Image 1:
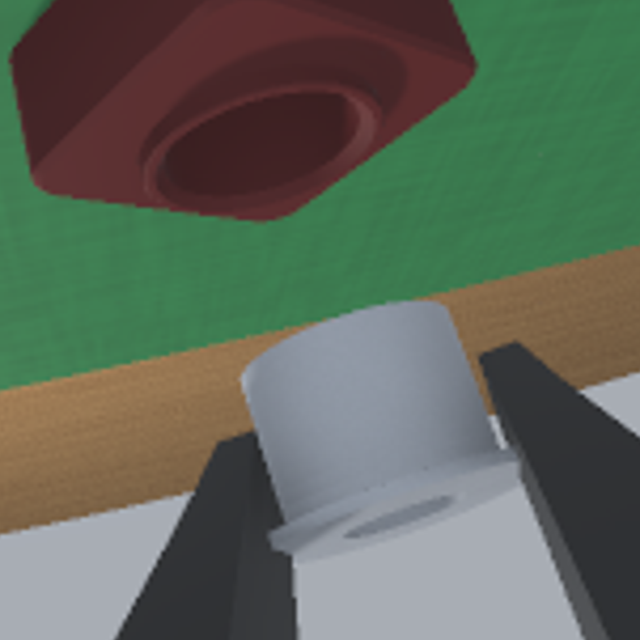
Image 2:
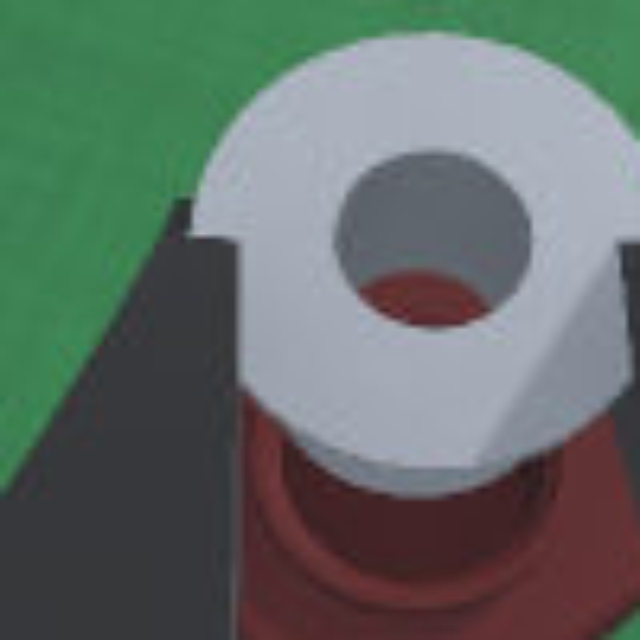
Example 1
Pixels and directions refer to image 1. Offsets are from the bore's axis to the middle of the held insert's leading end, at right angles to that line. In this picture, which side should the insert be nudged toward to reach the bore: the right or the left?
It should be nudged toward the left.
